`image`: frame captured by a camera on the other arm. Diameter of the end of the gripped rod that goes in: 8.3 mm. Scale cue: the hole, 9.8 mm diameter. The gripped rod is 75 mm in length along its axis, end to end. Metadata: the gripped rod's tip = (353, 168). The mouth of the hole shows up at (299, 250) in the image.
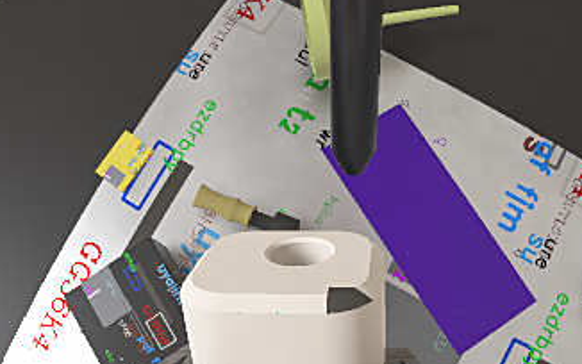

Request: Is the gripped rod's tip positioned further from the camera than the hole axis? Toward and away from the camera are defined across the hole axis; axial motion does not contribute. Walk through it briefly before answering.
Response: Leading end at (353, 168), hole at (299, 250)
Gap along the axis ≈ 6.2 mm
Pushed straight in, it lands at (354, 199)
Its miss has a component of 47.9 px further from the camera
Scale that way ≈ 2.14 px/mm
Offset = 47.9 / 2.14 = 22.4 mm
=> yes
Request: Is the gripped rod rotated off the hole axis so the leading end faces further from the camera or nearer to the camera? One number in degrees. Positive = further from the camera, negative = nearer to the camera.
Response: 20
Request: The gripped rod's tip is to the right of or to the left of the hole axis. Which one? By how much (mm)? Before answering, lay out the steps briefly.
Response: Leading end at (353, 168), hole at (299, 250)
Gap along the axis ≈ 6.2 mm
Pushed straight in, it lands at (354, 199)
Its miss has a component of 56.3 px to the right
Scale that way ≈ 5.84 px/mm
Offset = 56.3 / 5.84 = 9.6 mm
=> right, 9.6 mm
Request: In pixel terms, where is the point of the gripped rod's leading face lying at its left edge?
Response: (341, 168)
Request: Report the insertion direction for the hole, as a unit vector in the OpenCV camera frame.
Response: [0.00, 0.93, 0.38]
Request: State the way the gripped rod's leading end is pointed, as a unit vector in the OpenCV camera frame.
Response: [-0.06, 0.74, 0.67]
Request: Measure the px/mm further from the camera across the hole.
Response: 2.6
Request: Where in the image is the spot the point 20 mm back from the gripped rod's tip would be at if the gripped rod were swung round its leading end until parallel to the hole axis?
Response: (350, 60)
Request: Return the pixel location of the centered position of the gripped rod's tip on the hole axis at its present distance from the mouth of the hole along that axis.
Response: (297, 213)
